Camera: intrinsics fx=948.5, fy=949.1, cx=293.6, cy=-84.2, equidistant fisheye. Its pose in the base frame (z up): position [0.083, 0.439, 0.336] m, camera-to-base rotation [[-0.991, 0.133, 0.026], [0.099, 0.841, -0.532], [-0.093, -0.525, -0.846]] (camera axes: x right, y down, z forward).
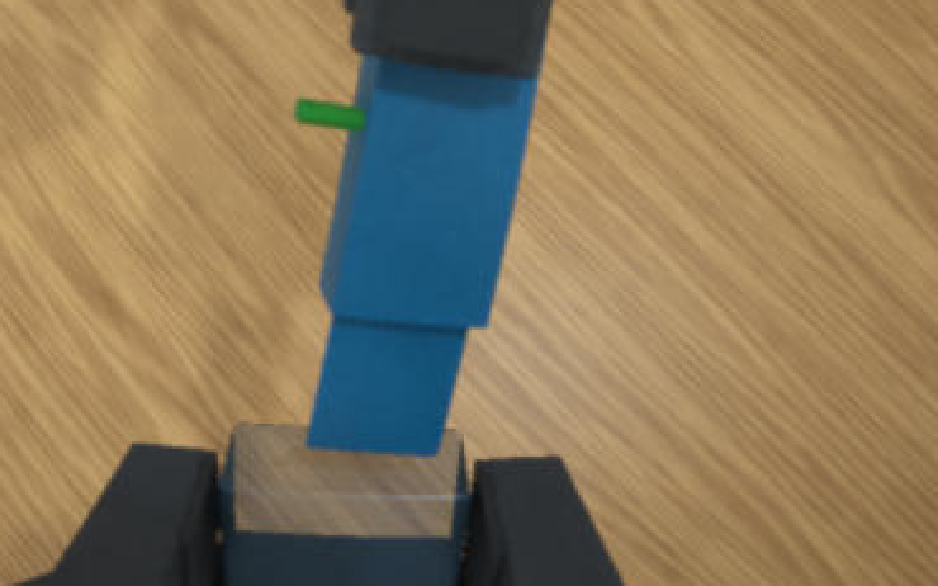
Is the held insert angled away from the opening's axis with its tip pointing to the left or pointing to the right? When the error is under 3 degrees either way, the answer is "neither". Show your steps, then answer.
Tip at [369, 447]
30 mm back along its center line: [424, 196]
If it were straight, that would be at [381, 203]
The difference has a component of 43.9 px to the right
At about 9.75 px/mm, that's 43.9 / 9.75 = 4.5 mm
Its tail end leans asin(4.5 / 30) = 9° that way, so its tip points to the left
Answer: left

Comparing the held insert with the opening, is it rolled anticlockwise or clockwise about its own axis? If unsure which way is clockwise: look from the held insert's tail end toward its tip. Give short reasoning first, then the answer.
Across its tip, its midline runs from [309, 442] to [427, 451]
Matched to the opening, that would run from [309, 437] to [429, 455]
So it's rolled about 10° anticlockwise
Answer: anticlockwise

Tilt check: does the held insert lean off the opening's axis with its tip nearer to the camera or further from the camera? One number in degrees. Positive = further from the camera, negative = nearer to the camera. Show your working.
If it were straight, the held insert would be seen about 55° from end-on
It's seen about 63° from end-on
Its tail end leans 63 - 55 = 8° further from the camera, so its tip points nearer to the camera
Answer: -8

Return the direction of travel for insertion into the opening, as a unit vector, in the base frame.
[0.15, 0.81, -0.57]

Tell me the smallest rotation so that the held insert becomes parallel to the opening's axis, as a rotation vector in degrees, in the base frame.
[-7, 6, 7]

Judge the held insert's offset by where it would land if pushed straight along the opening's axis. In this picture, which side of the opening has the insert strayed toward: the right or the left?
It has strayed toward the right.

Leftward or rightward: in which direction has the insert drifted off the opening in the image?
Rightward

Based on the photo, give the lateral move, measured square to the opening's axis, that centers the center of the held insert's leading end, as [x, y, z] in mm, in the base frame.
[2.5, -0.3, 0.3]
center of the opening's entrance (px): [346, 458]
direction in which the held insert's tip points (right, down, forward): [-0.18, 0.98, -0.07]
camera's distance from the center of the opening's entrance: 11.1 cm
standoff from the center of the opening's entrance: 1.6 mm
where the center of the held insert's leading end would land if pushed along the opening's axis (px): [368, 458]
